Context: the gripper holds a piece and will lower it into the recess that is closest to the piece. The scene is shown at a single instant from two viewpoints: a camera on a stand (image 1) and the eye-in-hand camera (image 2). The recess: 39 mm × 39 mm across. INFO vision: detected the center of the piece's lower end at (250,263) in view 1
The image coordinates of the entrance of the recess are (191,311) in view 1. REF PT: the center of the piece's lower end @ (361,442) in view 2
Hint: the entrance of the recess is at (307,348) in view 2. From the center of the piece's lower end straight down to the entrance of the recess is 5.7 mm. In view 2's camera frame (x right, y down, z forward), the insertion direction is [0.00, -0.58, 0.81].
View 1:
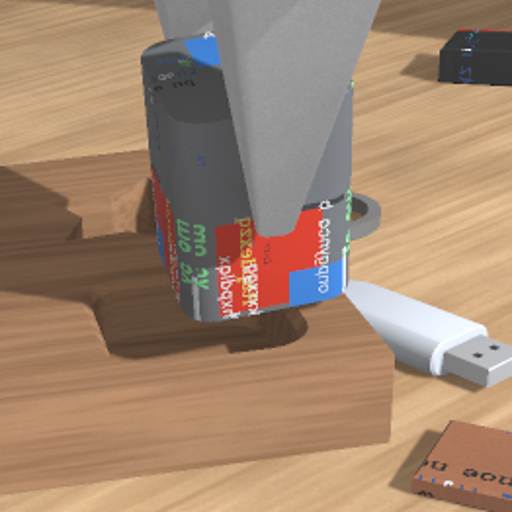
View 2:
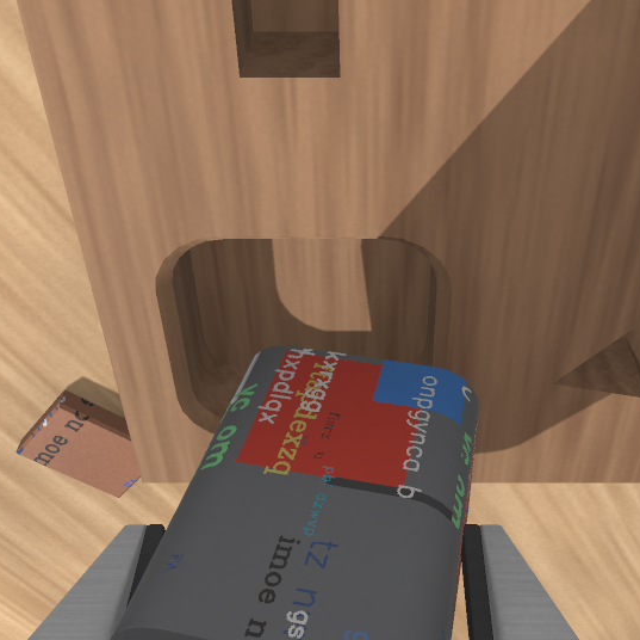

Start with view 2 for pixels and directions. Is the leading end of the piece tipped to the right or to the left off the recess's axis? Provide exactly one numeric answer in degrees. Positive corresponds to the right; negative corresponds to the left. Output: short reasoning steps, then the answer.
Leading end at (361,442)
30 mm back along its center line: (310,614)
If it were straight, that would be at (358,630)
The difference has a component of 49.2 px to the left
At about 7.81 px/mm, that's 49.2 / 7.81 = 6.3 mm
Its rear end leans asin(6.3 / 30) = 12° that way, so its leading end points to the right
Final answer: +12
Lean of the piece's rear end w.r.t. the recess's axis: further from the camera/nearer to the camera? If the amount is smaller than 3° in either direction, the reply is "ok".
Nearer
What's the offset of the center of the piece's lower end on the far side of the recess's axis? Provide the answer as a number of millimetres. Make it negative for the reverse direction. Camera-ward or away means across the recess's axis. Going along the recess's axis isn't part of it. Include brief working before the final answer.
View 2: leading end at (361,442), recess at (307,348)
View 1: leading end at (250,263), recess at (191,311)
Let g be the gap along the axis, d the offset away from view 2's camera, and s the offset to the right in view 2
s ≈ 9.1 mm
In view 2 it looks 13.9 mm out along the axis: 0.71 g + 0.71 d - 0.04 s = 13.9
In view 1 it looks 12.9 mm across the axis (right is positive): 0.99 d - 0.15 s = 12.9
Solving: g = 5.7 mm, d = 14.4 mm
Final answer: +14.4
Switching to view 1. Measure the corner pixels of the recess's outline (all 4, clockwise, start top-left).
(85,286), (256,265), (308,338), (116,363)
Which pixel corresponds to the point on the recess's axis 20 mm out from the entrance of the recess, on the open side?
(188,221)
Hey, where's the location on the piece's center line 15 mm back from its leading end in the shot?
(247,204)
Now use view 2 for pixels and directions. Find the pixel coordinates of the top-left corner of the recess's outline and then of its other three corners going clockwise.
(161,247), (440,247), (429,432), (196,432)
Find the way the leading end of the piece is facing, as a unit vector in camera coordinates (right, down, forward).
[0.21, -0.50, 0.84]
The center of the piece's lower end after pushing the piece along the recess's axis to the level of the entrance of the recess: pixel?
(361,414)
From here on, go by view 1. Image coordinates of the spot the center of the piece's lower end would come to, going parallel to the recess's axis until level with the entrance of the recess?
(250,287)
